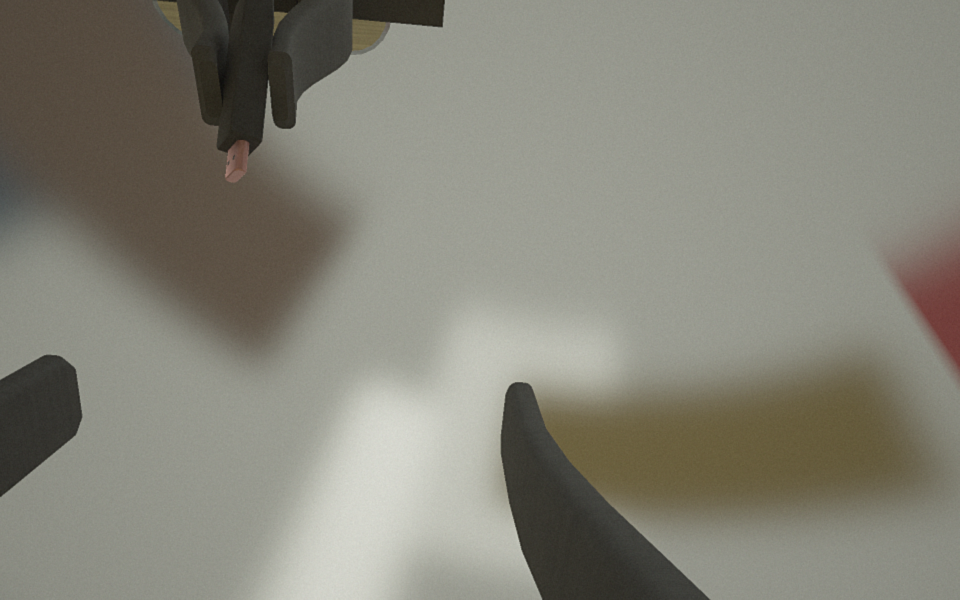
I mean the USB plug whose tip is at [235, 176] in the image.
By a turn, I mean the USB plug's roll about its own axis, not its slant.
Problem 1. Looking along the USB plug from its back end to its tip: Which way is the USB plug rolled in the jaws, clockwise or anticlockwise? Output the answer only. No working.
Anticlockwise
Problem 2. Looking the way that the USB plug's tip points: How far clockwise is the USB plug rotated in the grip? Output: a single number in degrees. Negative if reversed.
-25.9
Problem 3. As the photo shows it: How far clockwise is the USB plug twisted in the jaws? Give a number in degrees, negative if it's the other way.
25.9
